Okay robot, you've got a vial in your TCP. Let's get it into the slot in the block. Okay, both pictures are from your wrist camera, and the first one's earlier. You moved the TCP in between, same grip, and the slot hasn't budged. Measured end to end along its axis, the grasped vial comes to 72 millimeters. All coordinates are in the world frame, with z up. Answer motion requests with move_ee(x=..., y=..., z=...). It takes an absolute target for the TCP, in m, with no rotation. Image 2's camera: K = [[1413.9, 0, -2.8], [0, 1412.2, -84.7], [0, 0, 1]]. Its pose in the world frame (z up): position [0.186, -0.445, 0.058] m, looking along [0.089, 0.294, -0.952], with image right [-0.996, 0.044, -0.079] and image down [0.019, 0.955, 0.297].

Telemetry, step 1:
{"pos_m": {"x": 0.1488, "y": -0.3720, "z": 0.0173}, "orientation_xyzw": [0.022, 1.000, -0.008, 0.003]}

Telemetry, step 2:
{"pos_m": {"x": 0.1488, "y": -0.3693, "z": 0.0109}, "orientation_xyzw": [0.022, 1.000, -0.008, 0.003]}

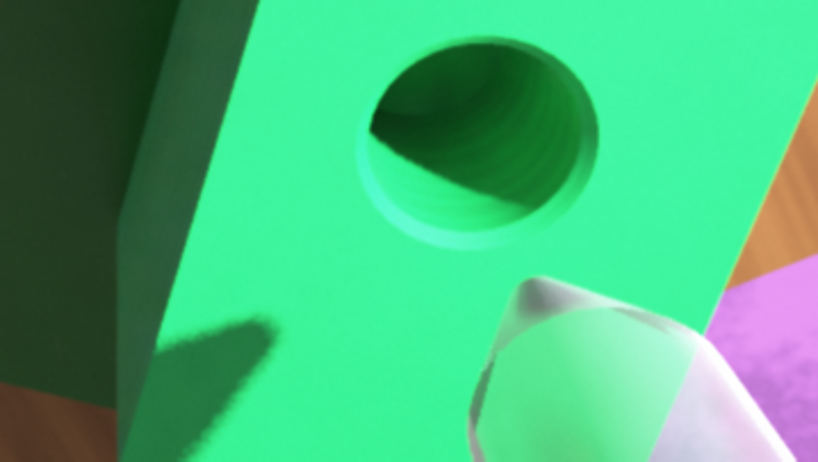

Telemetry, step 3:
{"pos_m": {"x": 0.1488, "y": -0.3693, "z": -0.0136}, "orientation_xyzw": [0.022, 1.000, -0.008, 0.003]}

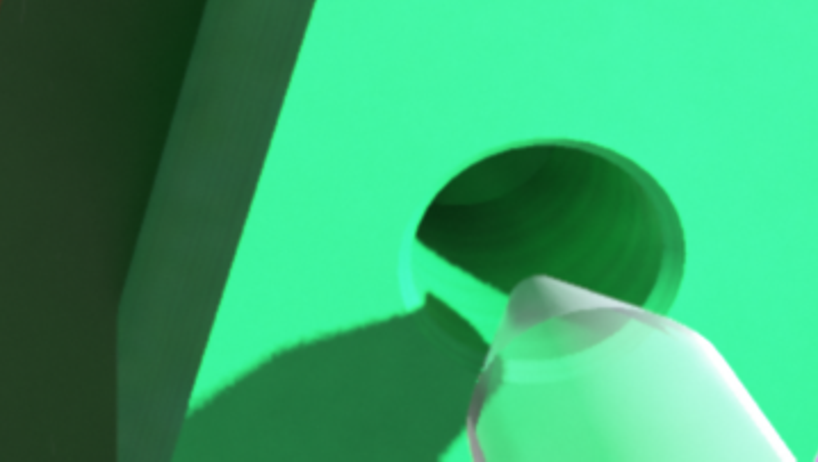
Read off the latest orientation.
[0.022, 1.000, -0.008, 0.003]
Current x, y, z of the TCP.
{"x": 0.1488, "y": -0.3693, "z": -0.0136}
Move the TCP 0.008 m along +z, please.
move_ee(x=0.1488, y=-0.3693, z=-0.0056)
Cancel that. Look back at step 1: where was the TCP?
{"x": 0.1488, "y": -0.3720, "z": 0.0173}
